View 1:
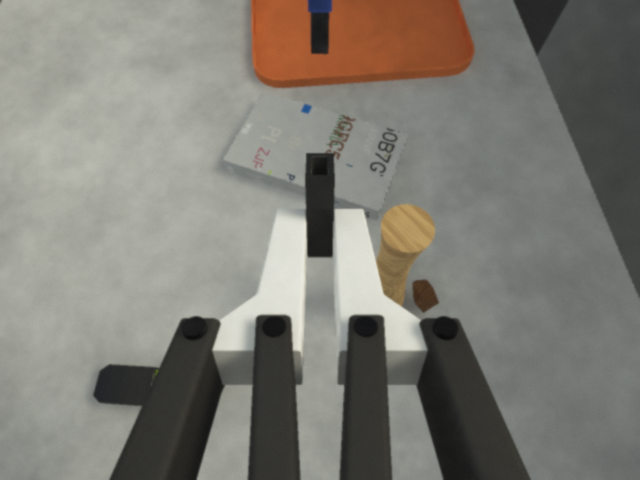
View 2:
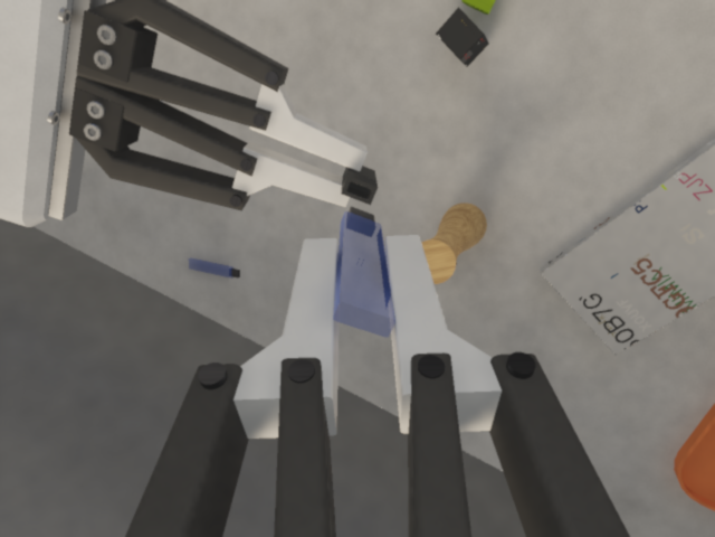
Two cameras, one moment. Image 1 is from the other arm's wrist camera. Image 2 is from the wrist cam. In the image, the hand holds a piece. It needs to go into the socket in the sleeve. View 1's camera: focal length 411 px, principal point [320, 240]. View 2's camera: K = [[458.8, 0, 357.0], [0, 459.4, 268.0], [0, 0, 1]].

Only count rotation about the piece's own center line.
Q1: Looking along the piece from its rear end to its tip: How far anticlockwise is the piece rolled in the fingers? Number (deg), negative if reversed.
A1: -24
